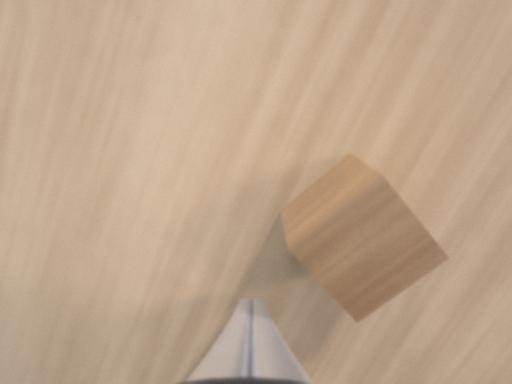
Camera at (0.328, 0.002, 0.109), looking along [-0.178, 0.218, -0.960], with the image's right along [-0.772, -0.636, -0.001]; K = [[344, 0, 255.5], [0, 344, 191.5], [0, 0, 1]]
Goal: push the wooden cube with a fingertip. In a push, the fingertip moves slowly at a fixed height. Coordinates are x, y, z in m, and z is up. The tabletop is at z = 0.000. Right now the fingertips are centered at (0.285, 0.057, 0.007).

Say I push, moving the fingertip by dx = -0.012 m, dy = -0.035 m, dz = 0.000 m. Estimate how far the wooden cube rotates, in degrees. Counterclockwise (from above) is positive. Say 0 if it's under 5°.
35

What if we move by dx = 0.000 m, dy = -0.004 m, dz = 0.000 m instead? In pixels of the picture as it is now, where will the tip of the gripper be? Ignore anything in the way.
(258, 296)

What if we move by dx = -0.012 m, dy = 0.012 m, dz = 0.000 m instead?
(256, 346)
